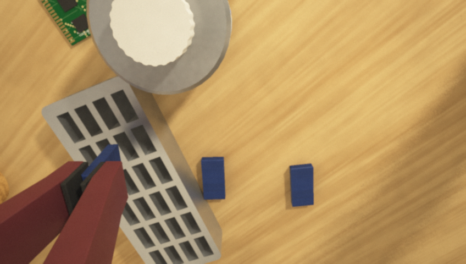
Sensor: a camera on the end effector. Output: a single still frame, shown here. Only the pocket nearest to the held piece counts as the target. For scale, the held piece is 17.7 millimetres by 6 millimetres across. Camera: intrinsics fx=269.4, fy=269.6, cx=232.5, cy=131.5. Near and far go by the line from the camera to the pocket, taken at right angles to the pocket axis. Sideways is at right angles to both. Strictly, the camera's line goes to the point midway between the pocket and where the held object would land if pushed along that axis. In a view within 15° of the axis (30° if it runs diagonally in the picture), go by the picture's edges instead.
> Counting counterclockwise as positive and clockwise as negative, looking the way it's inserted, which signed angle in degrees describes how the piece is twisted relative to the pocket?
-21°

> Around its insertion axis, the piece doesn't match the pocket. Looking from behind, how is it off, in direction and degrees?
Clockwise by 21°

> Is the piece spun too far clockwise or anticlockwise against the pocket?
clockwise

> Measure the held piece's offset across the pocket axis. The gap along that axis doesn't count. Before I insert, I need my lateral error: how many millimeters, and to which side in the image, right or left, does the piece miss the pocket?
1.1 mm, left

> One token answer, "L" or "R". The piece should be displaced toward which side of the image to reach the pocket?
R

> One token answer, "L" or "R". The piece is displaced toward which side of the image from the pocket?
L

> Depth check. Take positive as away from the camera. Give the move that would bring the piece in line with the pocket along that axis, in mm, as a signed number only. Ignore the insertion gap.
-2.3

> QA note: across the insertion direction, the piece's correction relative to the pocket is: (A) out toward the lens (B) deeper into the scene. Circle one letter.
A
